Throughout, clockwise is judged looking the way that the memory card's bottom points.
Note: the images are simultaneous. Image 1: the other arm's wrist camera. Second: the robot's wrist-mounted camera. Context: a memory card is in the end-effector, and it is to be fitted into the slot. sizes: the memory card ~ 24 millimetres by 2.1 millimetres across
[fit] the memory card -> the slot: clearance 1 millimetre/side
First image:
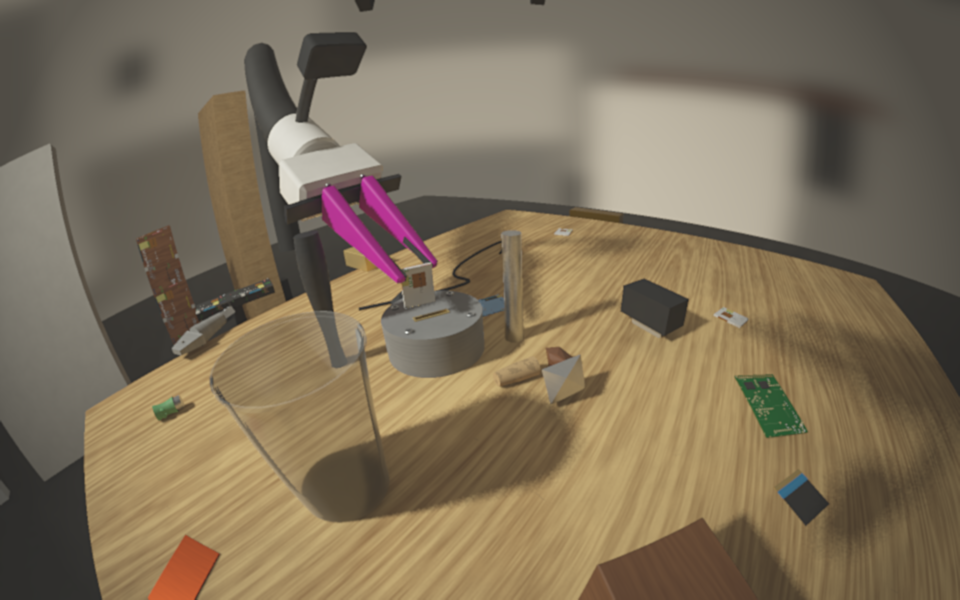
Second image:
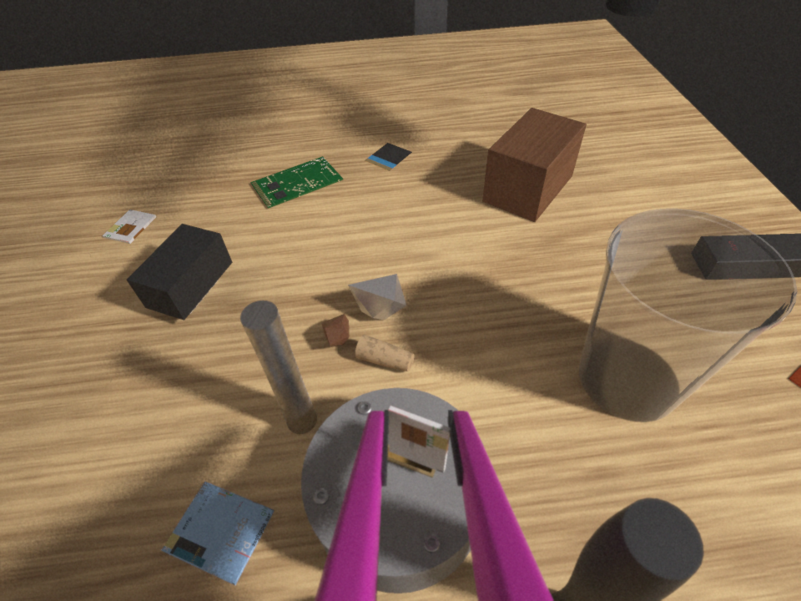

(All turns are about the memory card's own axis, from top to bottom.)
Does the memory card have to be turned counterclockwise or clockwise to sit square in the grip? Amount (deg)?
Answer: Counterclockwise, 23°
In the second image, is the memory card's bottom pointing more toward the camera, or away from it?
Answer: Away
